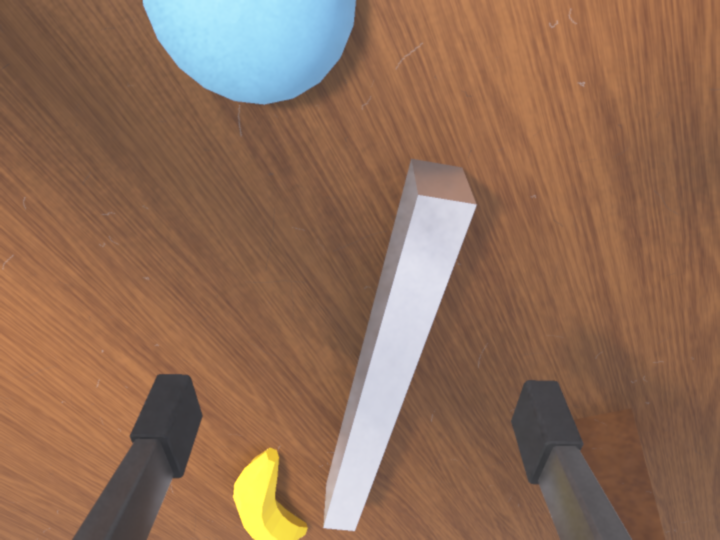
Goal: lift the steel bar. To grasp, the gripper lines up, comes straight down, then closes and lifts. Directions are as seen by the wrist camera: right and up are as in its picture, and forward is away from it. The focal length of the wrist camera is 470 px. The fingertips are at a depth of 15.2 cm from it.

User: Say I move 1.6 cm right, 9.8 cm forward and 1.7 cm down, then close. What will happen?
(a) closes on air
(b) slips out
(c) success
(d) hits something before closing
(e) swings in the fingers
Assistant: c
